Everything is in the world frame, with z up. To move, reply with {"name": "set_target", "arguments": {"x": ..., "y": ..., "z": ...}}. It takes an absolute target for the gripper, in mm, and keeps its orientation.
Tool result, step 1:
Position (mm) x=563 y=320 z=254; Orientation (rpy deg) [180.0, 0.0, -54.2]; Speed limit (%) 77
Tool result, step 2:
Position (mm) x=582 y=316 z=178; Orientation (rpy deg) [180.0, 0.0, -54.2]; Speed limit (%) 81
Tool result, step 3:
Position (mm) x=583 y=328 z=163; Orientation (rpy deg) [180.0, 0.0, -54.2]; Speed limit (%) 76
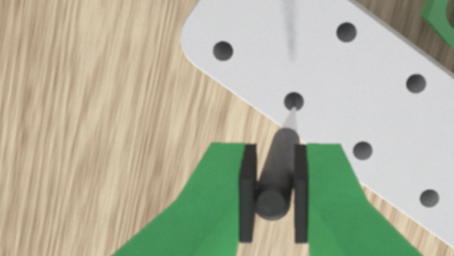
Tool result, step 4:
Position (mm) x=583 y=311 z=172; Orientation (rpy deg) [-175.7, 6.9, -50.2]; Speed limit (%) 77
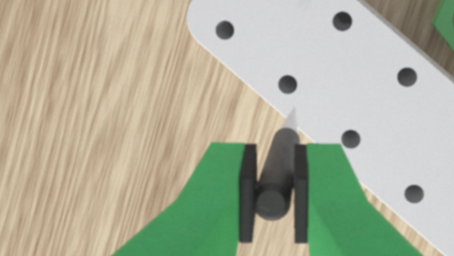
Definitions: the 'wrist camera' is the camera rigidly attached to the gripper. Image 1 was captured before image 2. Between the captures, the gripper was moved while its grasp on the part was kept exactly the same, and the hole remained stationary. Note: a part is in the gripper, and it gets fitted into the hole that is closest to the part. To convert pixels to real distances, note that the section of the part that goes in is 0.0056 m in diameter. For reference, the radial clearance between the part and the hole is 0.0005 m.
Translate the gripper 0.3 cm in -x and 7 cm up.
{"name": "set_target", "arguments": {"x": 580, "y": 311, "z": 242}}
